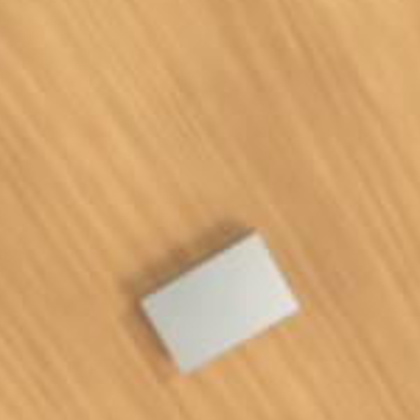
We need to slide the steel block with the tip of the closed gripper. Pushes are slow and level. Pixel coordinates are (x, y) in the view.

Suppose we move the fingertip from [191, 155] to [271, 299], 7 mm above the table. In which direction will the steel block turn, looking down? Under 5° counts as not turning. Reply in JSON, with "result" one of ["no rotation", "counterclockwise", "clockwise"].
{"result": "clockwise"}
